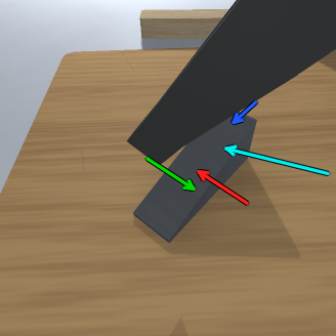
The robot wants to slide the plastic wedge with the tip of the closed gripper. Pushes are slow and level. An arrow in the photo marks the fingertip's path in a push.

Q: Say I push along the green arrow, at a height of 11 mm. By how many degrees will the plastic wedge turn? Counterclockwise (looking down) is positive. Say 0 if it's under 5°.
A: 45
